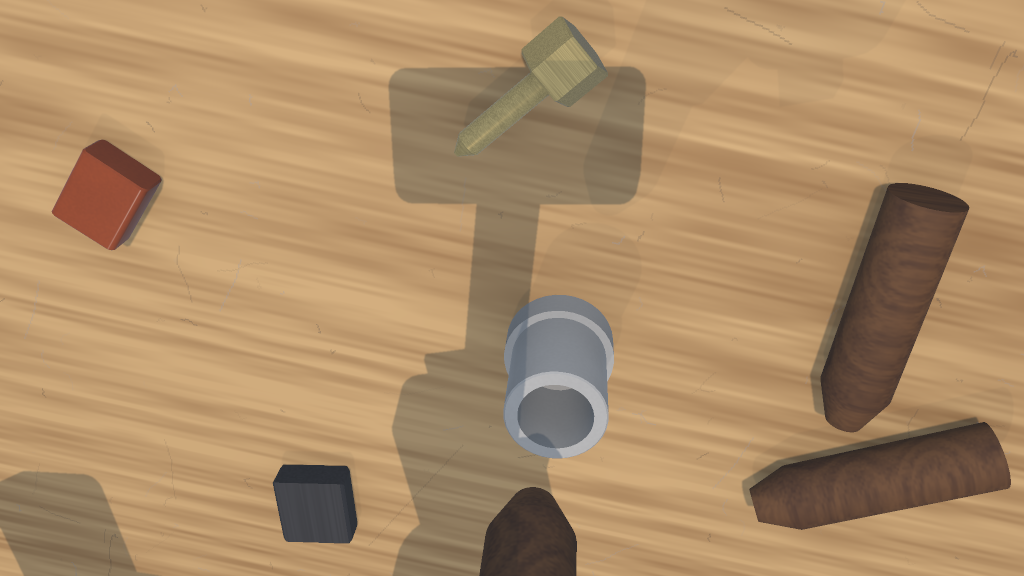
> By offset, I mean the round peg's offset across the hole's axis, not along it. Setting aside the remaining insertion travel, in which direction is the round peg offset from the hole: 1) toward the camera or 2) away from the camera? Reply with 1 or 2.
2
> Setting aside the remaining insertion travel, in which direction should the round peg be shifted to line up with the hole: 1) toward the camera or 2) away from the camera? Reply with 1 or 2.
1
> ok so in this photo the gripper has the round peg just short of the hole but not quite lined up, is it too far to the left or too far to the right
too far to the left
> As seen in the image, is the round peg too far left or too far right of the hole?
Too far left
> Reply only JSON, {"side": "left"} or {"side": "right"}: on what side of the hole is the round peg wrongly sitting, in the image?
{"side": "left"}
